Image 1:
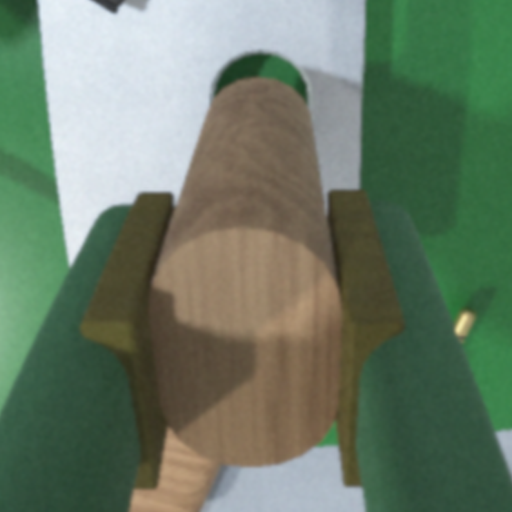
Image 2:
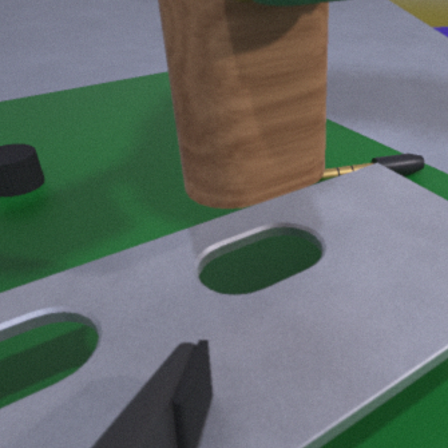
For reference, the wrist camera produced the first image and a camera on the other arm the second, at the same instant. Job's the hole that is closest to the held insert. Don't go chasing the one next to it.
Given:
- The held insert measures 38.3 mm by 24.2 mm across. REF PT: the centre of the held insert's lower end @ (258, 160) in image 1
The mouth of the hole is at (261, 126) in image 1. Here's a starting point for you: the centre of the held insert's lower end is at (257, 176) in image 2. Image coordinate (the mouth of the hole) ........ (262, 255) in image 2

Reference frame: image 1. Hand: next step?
It's lined up and straight, so slide it straight in.
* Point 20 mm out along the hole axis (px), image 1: (259, 152)
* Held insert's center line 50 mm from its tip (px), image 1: (252, 266)
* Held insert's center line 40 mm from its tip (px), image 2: (248, 17)
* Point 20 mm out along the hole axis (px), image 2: (258, 195)
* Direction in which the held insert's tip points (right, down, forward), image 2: [-0.03, 0.85, 0.53]
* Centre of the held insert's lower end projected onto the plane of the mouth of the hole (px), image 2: (262, 255)
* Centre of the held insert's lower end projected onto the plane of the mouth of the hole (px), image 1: (261, 126)
